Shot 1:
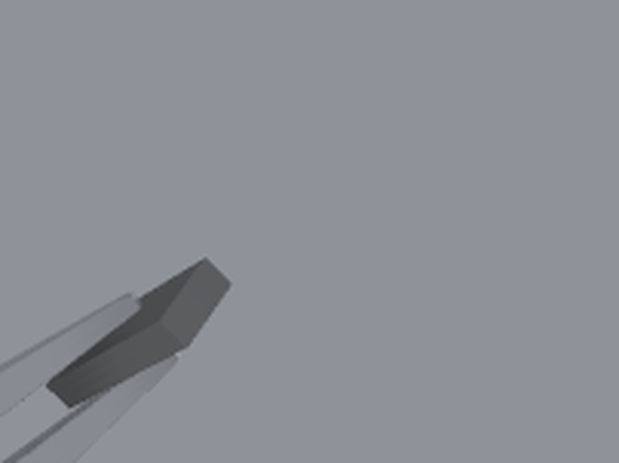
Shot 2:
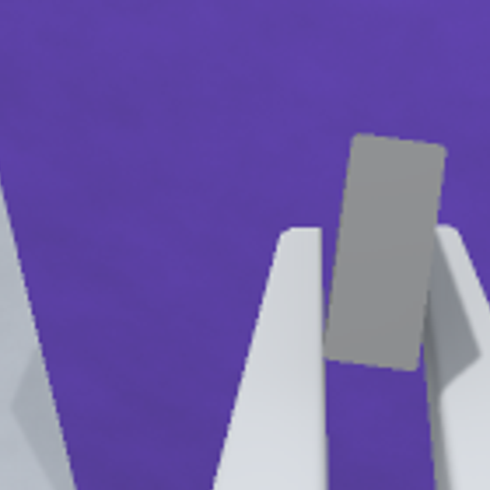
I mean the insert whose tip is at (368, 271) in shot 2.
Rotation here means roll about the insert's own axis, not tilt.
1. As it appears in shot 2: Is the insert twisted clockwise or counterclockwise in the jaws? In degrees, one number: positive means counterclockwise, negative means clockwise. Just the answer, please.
-8.9

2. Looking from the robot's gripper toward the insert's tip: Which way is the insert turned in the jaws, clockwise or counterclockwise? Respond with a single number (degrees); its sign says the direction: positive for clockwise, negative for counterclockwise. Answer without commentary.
8.9

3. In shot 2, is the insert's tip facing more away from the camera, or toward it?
Away
